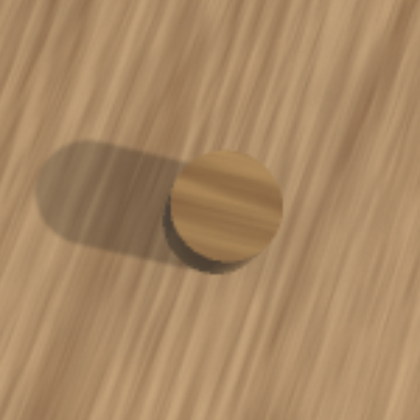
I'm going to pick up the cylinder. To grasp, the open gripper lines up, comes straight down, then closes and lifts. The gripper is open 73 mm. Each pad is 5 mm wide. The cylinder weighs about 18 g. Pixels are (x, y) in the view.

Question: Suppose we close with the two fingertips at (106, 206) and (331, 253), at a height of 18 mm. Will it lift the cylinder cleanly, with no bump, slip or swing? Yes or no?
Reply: Yes
